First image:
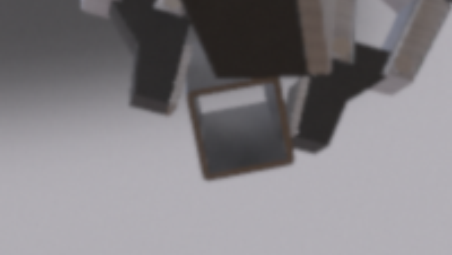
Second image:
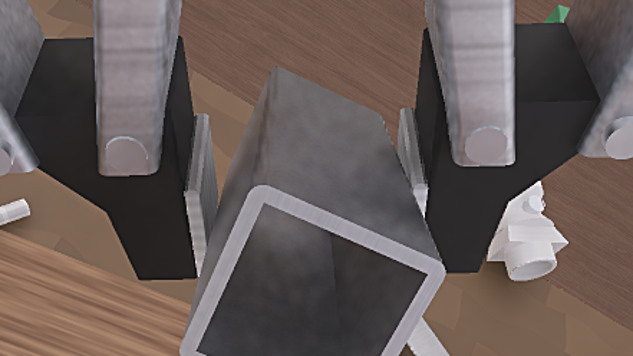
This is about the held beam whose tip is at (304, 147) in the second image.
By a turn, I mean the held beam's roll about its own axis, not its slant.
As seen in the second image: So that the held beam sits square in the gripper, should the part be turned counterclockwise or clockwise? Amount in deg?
counterclockwise, 26°

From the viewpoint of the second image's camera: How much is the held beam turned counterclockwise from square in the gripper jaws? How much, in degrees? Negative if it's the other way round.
-26
